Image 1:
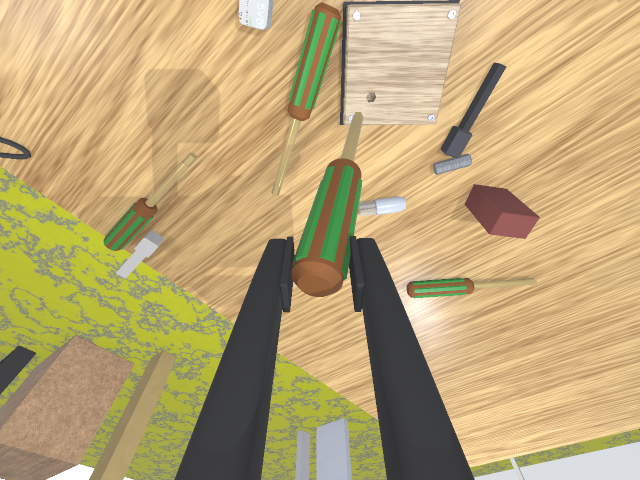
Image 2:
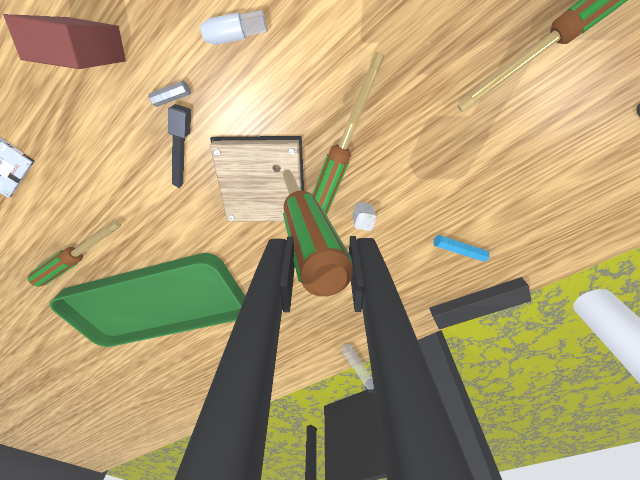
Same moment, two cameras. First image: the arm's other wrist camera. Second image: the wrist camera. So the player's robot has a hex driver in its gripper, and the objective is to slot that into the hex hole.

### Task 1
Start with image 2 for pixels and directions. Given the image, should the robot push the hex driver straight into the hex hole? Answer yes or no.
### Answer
No. Swing the hex driver's tail end 7.8° to the left and 12.0° further from the camera, pivoting on its leading end. Move the hex driver 9.0 mm to the left and 10.2 mm further from the camera. Then slide it straight in.
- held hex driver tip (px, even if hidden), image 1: (358, 116)
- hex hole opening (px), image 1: (371, 97)
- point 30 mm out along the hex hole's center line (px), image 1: (377, 106)
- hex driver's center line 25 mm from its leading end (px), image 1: (353, 133)
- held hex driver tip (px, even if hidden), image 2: (287, 173)
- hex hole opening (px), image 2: (276, 168)
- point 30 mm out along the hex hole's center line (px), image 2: (271, 183)
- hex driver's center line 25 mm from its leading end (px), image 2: (290, 182)
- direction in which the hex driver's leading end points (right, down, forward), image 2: [-0.19, -0.44, 0.88]
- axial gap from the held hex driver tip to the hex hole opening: 27.4 mm
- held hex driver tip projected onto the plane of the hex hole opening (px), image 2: (290, 160)
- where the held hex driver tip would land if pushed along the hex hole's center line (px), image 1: (354, 107)
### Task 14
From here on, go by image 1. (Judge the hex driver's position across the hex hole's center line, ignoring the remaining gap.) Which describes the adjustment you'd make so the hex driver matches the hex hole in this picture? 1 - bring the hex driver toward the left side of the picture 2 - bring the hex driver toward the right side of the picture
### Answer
2
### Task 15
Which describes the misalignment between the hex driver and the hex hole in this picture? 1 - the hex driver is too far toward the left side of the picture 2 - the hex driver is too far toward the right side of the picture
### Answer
1
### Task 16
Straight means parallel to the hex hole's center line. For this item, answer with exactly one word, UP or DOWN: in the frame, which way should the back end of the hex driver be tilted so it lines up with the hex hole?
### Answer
UP
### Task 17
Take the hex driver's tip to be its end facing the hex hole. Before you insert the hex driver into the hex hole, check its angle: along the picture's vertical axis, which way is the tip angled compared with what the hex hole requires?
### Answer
Up
